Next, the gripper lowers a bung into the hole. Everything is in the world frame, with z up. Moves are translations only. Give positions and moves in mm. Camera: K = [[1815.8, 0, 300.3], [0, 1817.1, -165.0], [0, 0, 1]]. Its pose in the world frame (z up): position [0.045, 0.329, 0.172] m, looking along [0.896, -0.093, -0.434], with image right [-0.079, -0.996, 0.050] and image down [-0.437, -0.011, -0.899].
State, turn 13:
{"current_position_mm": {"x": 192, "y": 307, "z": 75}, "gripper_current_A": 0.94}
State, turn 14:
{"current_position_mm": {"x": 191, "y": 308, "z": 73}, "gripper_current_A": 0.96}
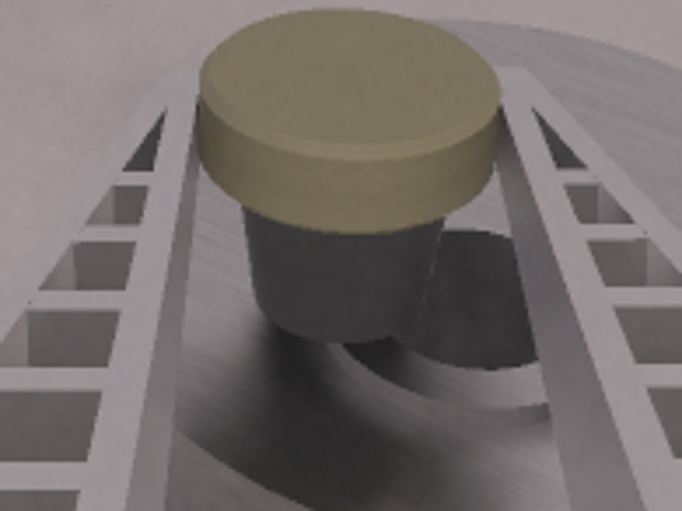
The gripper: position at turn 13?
{"x": 192, "y": 307, "z": 75}

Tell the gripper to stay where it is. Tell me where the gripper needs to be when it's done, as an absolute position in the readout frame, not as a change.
{"x": 191, "y": 308, "z": 73}

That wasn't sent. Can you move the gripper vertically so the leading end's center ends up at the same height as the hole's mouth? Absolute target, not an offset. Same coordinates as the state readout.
{"x": 191, "y": 308, "z": 72}

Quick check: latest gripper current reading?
0.96 A
